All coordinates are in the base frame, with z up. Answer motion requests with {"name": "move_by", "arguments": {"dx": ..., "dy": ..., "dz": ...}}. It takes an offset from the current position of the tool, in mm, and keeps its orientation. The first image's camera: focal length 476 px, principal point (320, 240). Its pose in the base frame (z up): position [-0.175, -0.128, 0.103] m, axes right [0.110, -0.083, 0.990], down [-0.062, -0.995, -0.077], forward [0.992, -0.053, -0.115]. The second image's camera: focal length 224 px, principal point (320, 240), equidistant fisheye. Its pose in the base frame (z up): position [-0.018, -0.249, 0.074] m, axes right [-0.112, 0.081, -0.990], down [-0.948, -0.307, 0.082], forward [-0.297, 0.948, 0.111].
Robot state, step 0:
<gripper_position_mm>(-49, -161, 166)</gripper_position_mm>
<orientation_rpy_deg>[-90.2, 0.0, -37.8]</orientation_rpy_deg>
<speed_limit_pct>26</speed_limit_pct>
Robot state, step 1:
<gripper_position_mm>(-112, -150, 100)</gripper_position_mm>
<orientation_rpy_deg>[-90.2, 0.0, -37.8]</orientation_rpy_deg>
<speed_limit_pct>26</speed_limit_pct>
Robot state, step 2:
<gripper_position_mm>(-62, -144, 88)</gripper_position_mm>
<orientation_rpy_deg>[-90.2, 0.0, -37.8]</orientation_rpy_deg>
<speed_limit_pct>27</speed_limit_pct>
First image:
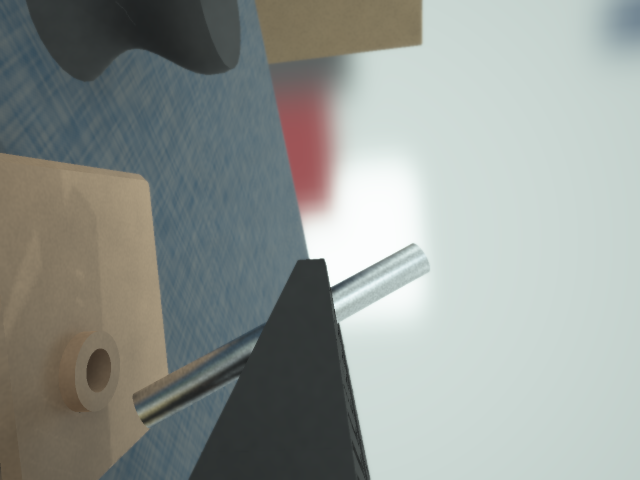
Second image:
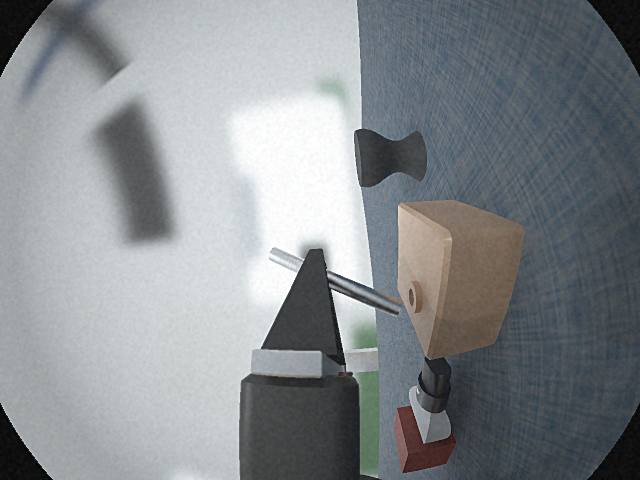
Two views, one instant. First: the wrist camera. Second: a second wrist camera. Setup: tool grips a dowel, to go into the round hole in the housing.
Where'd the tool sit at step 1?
(-112, -150, 100)
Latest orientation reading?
[-90.2, 0.0, -37.8]
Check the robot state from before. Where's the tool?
(-62, -144, 88)
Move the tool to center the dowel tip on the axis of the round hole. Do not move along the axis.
{"name": "move_by", "arguments": {"dx": -1, "dy": 9, "dz": 0}}
